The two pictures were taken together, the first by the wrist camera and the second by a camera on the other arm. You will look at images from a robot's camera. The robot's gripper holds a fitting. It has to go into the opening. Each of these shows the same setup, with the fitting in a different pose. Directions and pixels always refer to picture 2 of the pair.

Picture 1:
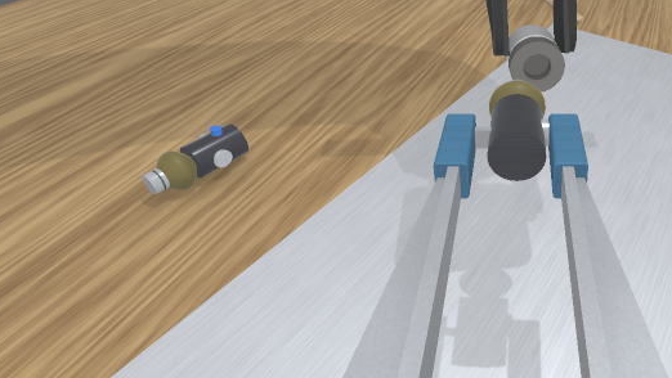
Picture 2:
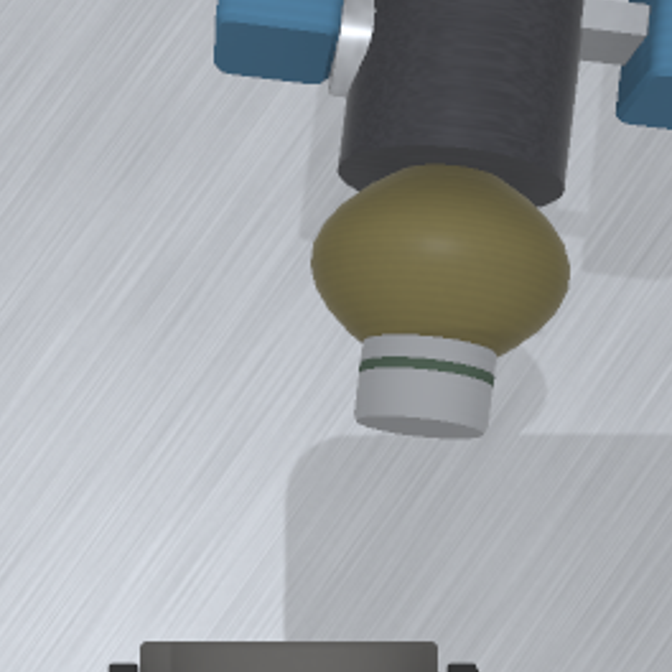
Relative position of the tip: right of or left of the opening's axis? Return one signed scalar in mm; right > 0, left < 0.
10.7
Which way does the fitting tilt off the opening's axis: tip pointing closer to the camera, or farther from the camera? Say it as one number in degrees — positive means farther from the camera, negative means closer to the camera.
-1
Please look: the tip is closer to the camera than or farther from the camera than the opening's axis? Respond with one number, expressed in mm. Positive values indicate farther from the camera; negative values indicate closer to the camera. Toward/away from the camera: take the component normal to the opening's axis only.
2.7
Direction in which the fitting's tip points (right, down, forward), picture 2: [-0.13, 0.99, -0.04]
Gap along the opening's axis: 17.5 mm

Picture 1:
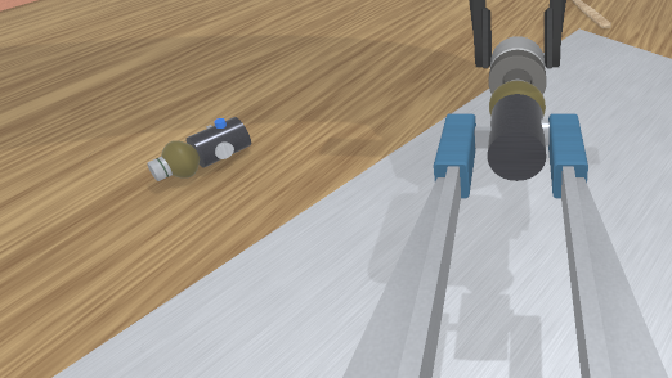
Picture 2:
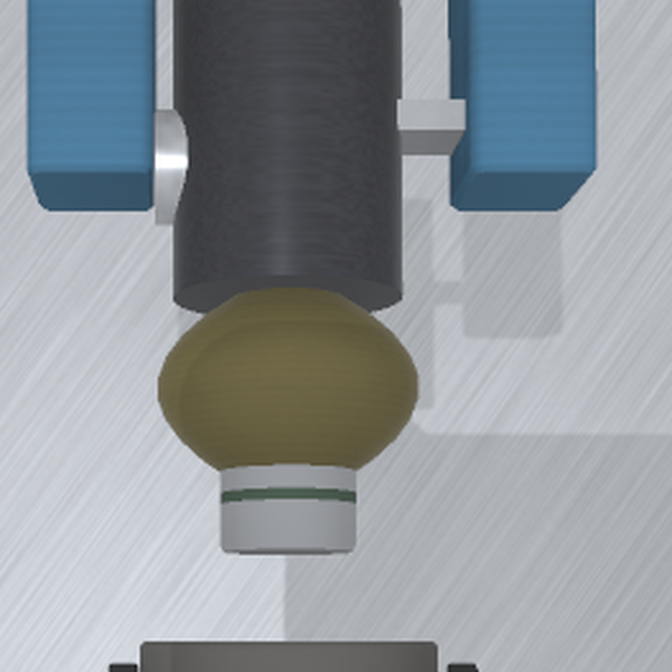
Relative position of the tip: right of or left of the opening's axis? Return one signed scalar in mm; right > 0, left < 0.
0.0
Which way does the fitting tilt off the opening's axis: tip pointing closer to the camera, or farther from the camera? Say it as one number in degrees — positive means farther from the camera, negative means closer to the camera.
0
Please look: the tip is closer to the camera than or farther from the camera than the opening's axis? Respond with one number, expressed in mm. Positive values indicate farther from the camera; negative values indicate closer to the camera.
0.0
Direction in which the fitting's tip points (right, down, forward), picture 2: [0.00, 1.00, -0.04]
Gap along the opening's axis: 7.2 mm

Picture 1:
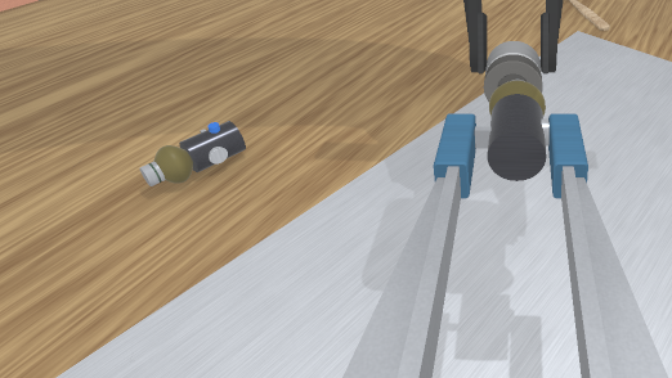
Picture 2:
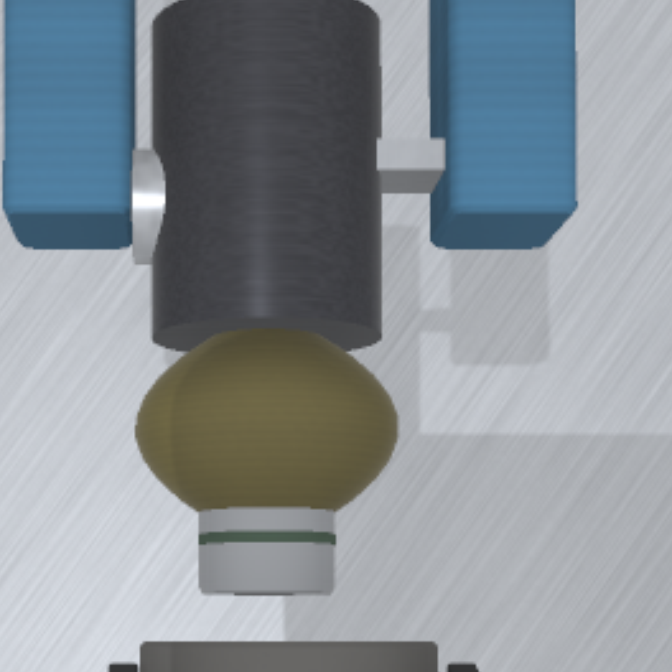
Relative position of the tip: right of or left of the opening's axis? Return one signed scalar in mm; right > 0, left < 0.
-1.7
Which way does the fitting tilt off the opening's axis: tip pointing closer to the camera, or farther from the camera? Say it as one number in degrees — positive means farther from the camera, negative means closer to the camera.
0
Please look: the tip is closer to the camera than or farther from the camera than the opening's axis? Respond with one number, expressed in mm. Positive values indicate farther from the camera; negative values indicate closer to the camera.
-0.8
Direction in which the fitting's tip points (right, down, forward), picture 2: [0.00, 1.00, -0.04]
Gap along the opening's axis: 3.9 mm

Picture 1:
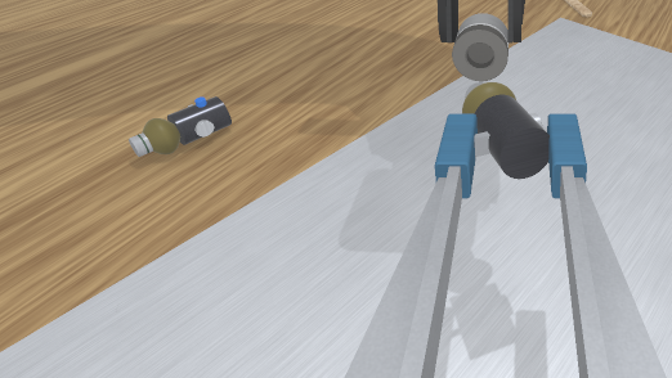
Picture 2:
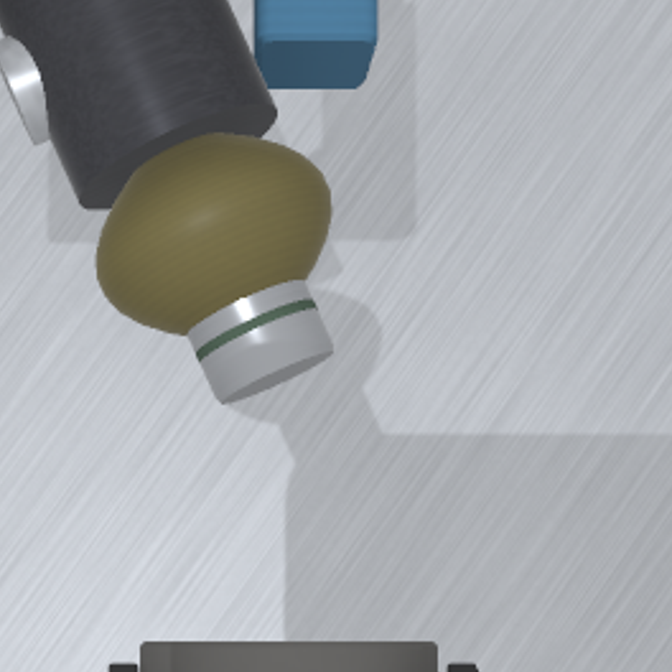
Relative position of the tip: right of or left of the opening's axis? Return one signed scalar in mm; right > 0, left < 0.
-0.9
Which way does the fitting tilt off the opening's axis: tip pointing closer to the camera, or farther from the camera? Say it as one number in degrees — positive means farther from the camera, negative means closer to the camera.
2
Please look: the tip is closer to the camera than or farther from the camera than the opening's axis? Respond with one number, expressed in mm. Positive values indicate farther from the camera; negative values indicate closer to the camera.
6.7
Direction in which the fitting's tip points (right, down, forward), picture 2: [0.41, 0.91, -0.02]
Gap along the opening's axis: 22.3 mm

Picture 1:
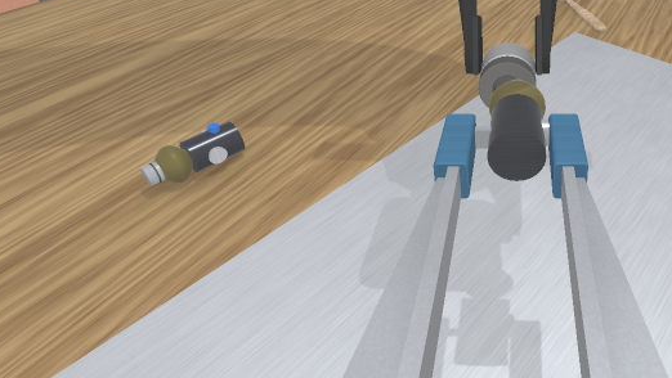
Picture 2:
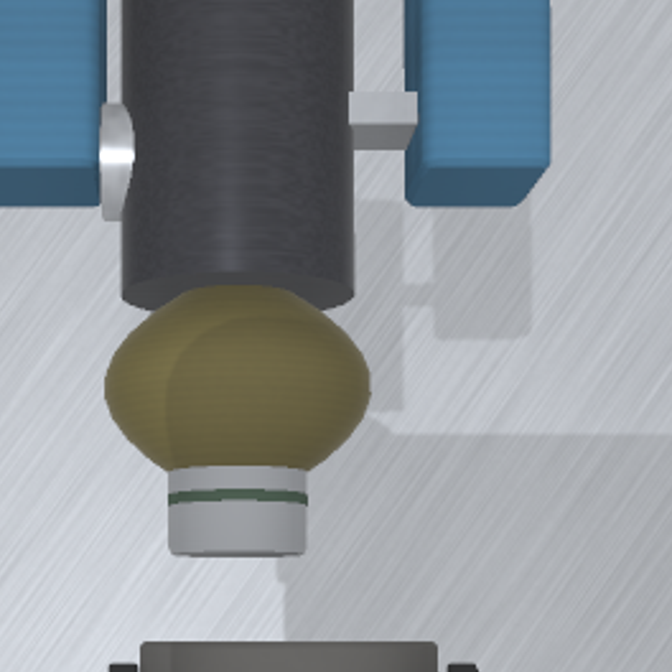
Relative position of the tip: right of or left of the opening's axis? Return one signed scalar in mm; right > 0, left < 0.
-4.0
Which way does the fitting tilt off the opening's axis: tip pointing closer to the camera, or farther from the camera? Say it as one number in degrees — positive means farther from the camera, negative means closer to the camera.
0
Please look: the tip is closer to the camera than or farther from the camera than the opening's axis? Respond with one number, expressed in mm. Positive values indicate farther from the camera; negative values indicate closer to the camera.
-2.9
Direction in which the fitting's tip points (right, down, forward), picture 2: [0.00, 1.00, -0.04]
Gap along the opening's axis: 6.9 mm
